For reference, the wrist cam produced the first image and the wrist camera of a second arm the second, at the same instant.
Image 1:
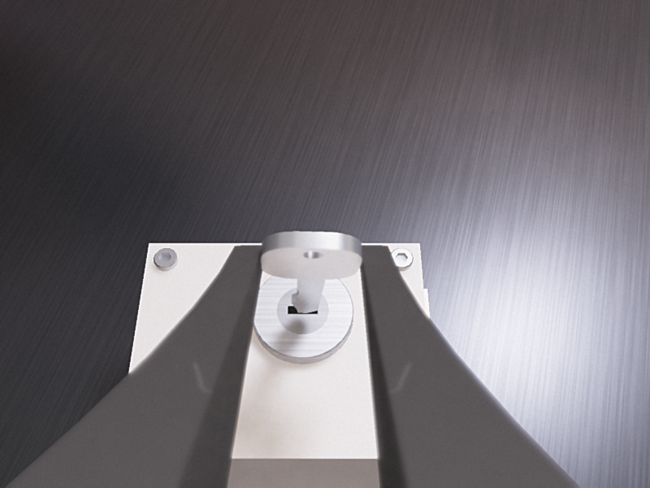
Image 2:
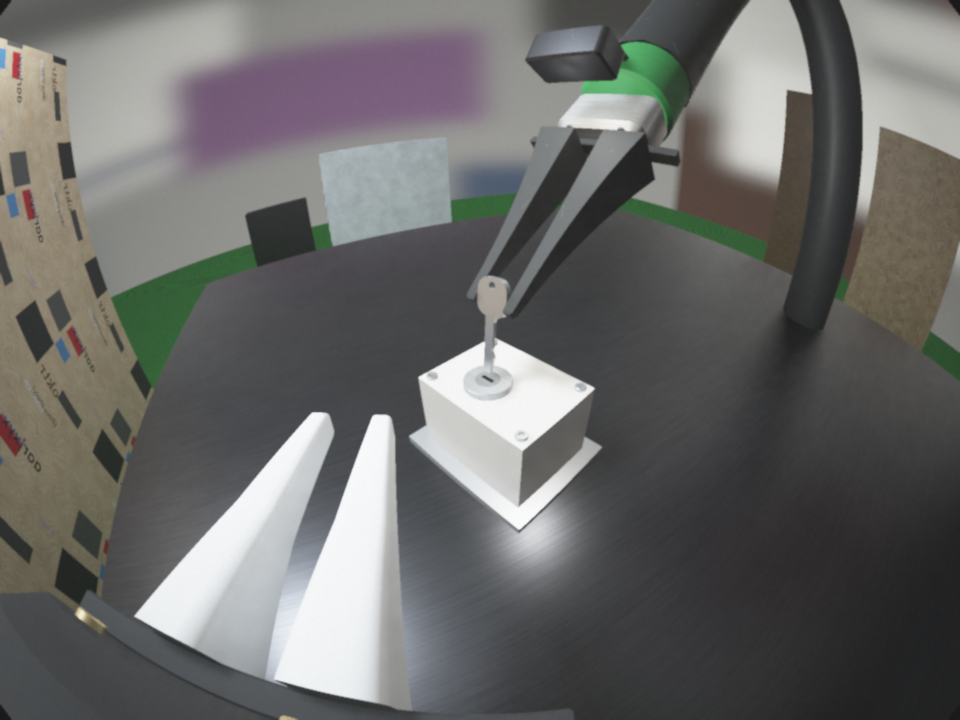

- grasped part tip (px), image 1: (302, 308)
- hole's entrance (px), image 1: (302, 310)
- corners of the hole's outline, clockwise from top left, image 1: (287, 305), (317, 305), (317, 314), (287, 314)
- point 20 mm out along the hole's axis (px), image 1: (300, 273)
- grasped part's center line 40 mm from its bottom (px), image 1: (311, 256)
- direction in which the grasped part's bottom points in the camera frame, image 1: [-0.07, 0.34, 0.94]
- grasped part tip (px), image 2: (489, 371)
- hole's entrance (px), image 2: (487, 378)
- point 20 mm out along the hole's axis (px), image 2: (486, 346)
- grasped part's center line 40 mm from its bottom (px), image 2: (493, 296)
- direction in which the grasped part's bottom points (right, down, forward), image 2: [-0.04, 0.91, 0.41]
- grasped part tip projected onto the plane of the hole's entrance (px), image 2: (489, 377)
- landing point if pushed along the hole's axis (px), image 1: (302, 315)
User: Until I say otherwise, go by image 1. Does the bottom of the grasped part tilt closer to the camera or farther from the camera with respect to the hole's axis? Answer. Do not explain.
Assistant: farther
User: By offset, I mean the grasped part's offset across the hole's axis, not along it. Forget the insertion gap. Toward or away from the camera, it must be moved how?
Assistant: Away from the camera
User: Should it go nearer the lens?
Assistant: No
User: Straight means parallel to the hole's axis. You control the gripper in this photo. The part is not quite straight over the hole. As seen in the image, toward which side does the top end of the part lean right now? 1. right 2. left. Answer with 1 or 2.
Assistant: 1
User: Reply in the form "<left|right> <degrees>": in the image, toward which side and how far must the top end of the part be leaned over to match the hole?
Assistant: left 3.5
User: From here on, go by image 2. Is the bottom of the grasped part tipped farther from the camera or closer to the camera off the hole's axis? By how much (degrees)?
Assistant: closer, 10.1 degrees
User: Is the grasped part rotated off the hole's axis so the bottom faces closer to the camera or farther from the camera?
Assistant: closer
